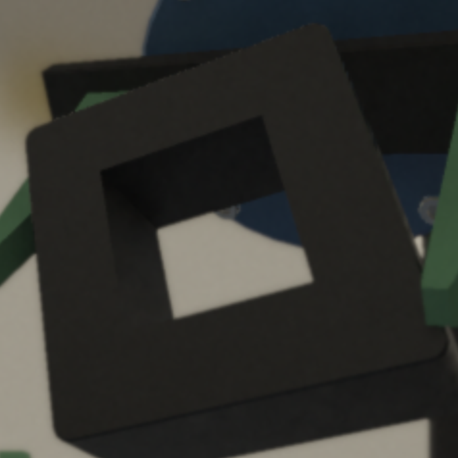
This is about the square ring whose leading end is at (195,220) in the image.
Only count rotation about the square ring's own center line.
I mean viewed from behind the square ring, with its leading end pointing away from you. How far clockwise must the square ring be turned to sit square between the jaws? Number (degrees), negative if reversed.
-20

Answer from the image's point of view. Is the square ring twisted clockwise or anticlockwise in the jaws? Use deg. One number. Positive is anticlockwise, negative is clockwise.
20

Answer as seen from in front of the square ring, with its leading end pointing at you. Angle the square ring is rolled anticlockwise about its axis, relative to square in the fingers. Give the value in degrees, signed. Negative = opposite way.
20

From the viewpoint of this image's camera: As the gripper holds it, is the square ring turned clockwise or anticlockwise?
Anticlockwise
